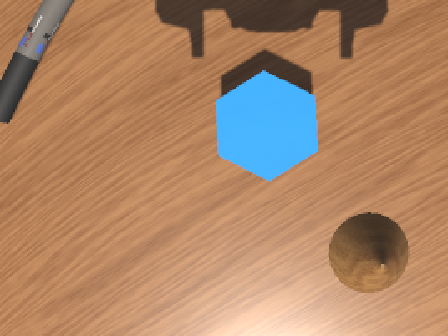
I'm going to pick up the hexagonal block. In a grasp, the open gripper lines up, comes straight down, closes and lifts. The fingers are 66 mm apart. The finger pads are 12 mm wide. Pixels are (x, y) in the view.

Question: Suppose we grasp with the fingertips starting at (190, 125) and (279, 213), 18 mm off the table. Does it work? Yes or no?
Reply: No
